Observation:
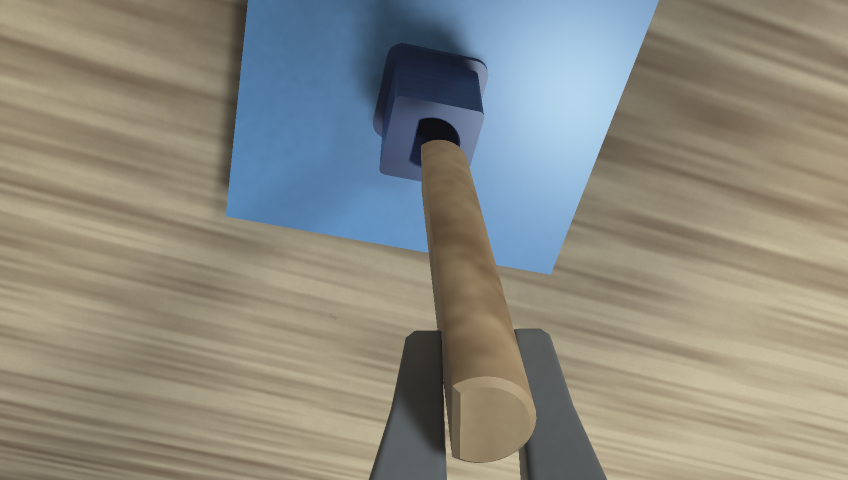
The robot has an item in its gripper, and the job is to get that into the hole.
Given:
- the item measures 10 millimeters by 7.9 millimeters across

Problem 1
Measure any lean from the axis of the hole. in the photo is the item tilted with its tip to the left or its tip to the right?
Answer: left
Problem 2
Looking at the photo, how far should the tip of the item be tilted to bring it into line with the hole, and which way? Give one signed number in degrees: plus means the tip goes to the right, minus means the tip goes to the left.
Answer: 2.7°
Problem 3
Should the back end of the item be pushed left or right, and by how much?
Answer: Left, 2.7°
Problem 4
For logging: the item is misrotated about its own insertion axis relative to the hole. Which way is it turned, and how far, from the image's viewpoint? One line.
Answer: counterclockwise 13.1 degrees
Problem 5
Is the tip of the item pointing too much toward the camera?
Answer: No
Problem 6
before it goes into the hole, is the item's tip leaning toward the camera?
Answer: no
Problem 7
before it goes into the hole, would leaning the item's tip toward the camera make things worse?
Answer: no
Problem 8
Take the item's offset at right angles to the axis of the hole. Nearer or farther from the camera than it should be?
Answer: nearer
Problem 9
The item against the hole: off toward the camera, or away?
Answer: toward the camera
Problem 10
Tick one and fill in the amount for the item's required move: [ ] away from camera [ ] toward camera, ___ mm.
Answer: Away from camera, 3 mm
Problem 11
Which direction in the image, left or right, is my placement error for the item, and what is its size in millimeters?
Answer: Right, 1 mm
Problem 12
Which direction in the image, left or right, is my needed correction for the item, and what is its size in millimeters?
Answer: Left, 1 mm
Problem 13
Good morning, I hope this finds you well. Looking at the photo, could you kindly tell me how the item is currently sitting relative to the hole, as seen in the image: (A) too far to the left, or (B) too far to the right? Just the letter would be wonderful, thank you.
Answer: B
